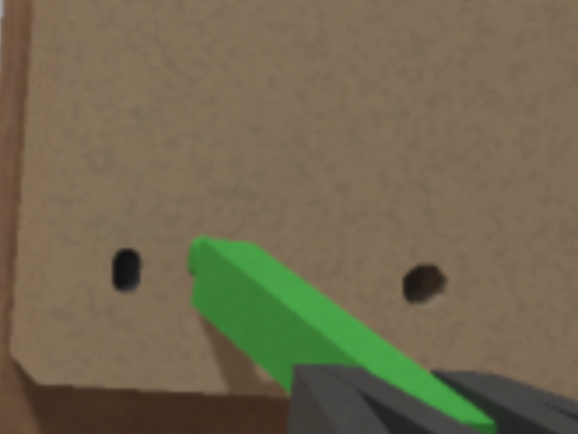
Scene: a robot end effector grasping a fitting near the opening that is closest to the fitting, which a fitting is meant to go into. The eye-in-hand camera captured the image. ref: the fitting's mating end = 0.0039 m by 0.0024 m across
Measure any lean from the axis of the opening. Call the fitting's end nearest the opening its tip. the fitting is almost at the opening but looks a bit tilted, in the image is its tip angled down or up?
its tip is angled up.
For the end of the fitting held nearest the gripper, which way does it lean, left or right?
right
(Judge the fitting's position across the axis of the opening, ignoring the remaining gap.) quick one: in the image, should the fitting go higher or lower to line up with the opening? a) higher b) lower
b
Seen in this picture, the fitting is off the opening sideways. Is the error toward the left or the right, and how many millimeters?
Toward the right, 6.0 mm
